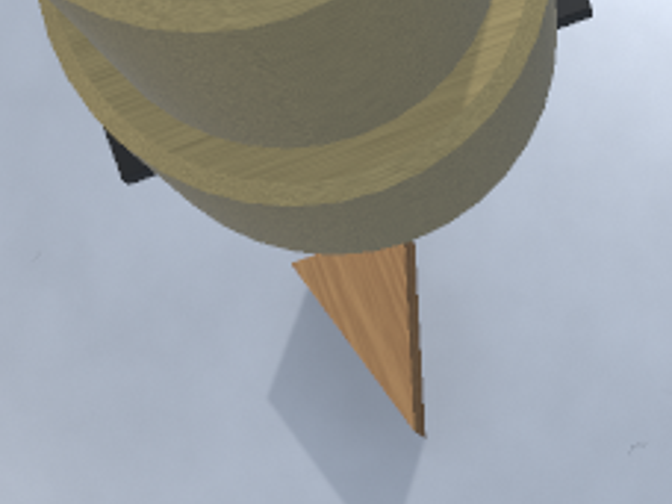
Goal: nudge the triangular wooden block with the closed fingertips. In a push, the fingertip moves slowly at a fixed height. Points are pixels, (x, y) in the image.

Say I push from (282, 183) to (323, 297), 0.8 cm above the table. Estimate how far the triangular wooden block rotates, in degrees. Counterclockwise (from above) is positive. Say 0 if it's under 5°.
16
